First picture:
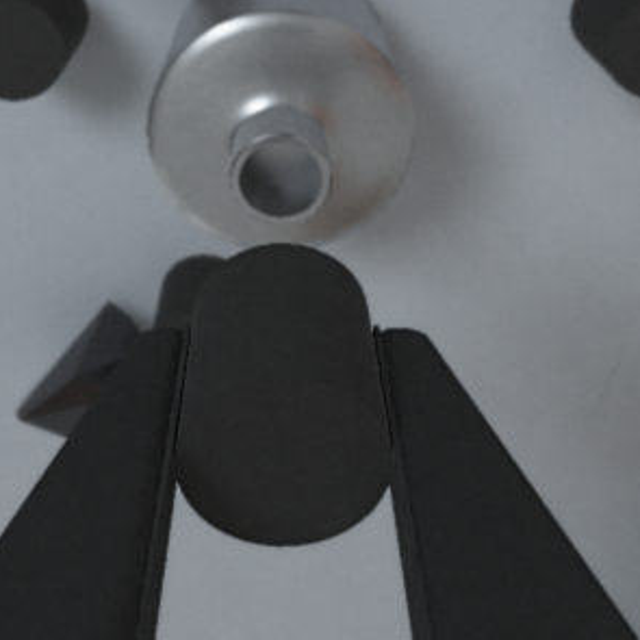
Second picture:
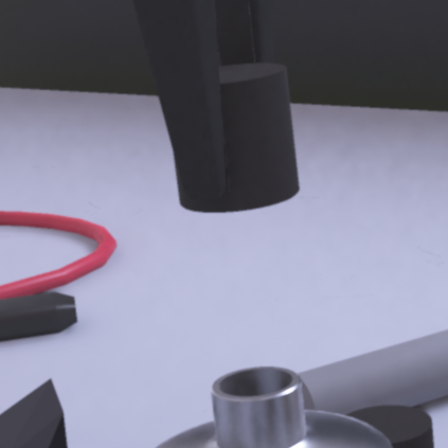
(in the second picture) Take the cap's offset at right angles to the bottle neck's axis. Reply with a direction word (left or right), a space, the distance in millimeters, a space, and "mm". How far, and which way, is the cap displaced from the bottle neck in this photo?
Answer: right 1 mm
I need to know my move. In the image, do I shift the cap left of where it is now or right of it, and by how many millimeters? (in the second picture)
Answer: Left of it, 1 mm
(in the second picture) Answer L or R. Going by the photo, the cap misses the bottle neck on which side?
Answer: R
